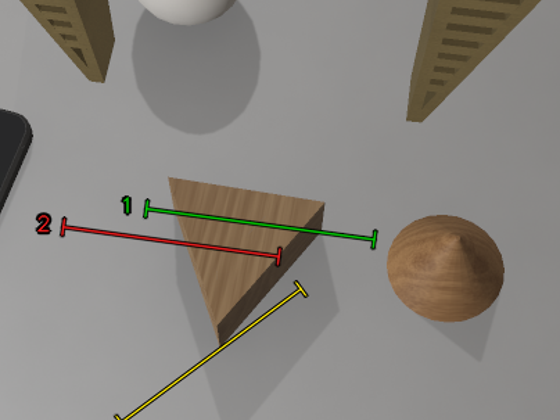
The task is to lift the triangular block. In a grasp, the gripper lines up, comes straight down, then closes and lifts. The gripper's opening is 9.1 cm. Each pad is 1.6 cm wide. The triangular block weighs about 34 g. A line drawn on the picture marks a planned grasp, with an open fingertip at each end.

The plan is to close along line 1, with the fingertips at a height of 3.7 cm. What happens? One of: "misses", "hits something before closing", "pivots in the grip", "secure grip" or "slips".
misses
